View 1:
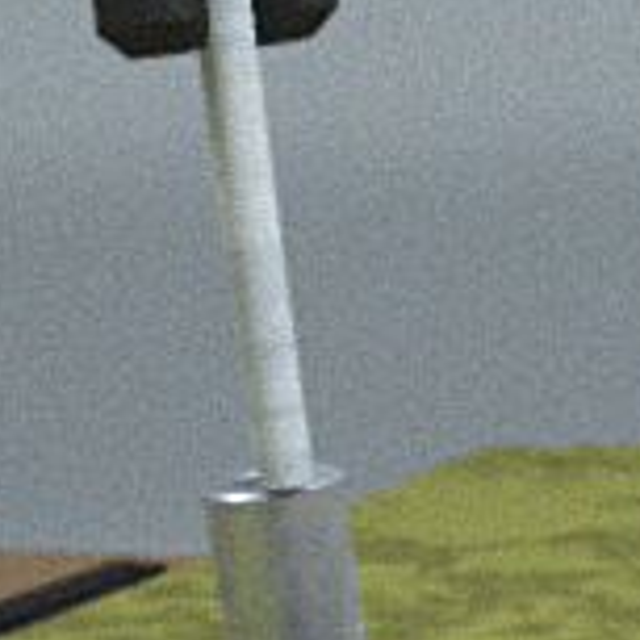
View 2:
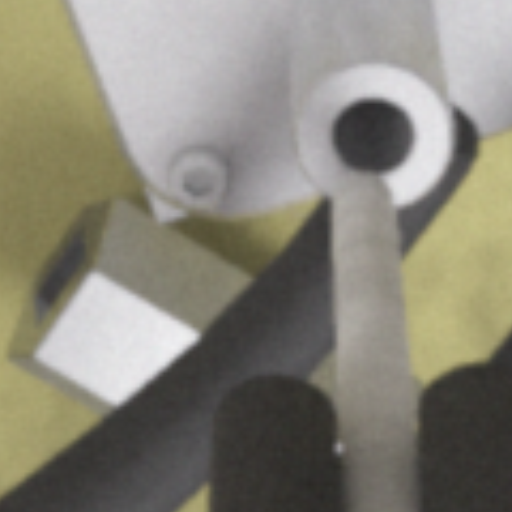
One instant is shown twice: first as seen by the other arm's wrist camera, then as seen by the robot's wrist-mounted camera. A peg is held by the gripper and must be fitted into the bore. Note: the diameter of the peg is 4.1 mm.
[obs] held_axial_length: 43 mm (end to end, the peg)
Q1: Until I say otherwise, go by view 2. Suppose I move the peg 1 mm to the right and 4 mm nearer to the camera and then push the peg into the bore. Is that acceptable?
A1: Yes. It's already straight, so go ahead.
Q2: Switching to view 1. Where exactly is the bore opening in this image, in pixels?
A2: (270,478)
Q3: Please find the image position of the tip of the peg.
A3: (286,485)
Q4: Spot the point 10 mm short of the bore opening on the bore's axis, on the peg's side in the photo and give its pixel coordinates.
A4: (251,347)
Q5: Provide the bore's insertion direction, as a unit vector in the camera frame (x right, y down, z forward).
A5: [0.12, 0.99, 0.06]
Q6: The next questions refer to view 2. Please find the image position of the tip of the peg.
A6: (363,199)
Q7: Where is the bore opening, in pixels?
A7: (373,137)
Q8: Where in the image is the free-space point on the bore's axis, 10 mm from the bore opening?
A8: (378,201)
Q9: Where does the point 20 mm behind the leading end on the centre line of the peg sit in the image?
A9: (372,346)
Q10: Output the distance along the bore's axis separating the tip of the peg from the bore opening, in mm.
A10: 0
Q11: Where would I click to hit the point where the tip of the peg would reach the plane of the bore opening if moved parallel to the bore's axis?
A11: (363,198)
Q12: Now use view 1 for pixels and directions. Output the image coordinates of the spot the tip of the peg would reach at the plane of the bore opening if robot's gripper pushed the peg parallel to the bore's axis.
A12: (286,487)
